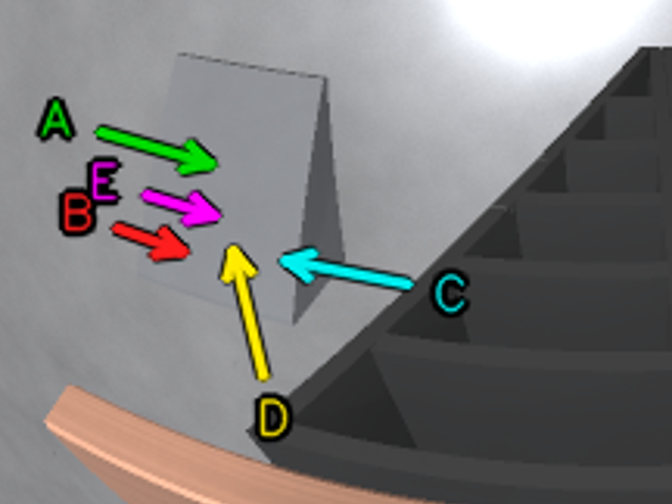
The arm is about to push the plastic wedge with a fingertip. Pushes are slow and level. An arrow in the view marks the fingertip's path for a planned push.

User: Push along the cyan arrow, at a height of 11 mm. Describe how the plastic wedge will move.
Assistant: It slides, and turns clockwise by about 30° (seen from above).
